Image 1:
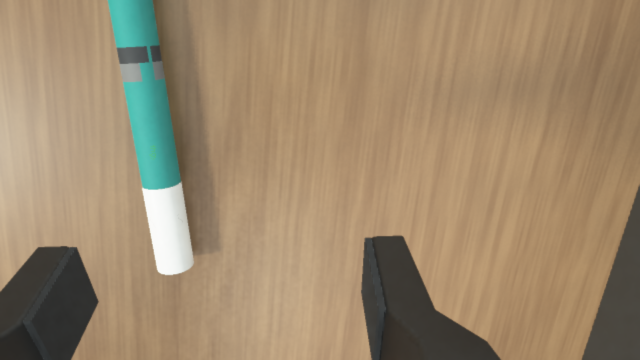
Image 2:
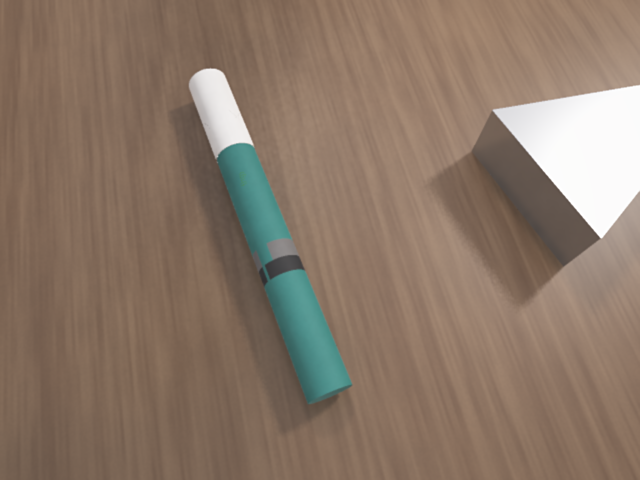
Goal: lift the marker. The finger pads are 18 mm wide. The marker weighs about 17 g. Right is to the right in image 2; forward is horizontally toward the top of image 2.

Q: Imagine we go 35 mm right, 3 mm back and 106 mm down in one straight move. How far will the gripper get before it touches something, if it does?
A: About 103 mm
